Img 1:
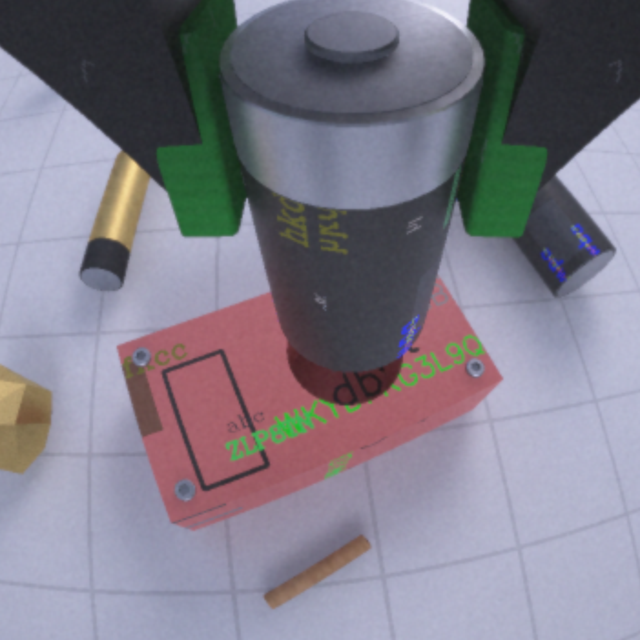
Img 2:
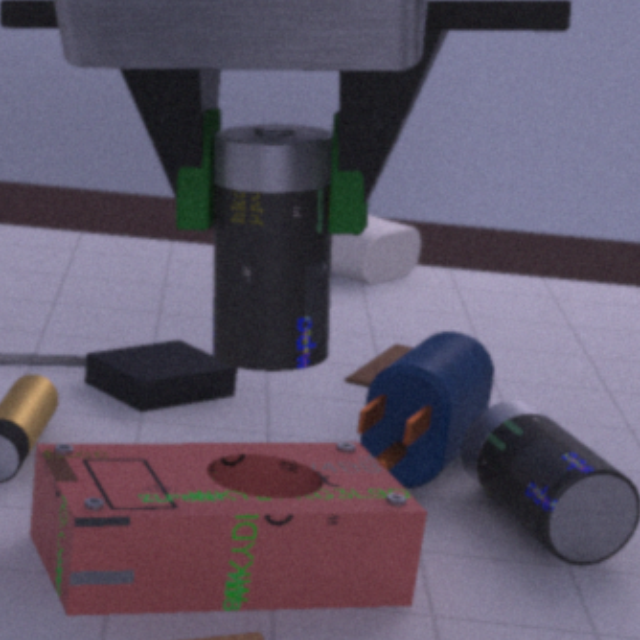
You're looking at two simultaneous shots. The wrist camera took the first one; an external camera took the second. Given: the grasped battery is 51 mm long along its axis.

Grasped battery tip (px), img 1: (351, 303)
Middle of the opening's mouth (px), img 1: (345, 349)
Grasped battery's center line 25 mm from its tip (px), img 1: (351, 208)
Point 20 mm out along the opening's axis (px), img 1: (354, 308)
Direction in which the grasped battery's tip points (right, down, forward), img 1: [0.00, 0.54, 0.84]
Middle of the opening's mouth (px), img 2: (264, 475)
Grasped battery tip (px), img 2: (270, 355)
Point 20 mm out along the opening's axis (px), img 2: (274, 395)
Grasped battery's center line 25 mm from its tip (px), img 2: (272, 246)
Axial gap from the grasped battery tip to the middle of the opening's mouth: 31.0 mm
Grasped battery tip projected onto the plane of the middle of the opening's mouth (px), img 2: (254, 482)
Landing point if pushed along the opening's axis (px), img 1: (338, 370)
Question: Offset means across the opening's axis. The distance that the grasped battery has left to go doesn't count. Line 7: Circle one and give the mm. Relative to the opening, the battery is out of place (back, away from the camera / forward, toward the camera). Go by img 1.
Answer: Forward, toward the camera, 5.5 mm
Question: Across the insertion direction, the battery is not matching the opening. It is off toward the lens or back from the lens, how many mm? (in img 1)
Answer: Toward the lens, 5.5 mm.
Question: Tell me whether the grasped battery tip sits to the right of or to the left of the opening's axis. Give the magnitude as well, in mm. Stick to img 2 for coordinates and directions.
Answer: 2.1 mm left
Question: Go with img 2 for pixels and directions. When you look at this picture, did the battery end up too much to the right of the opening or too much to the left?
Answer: left
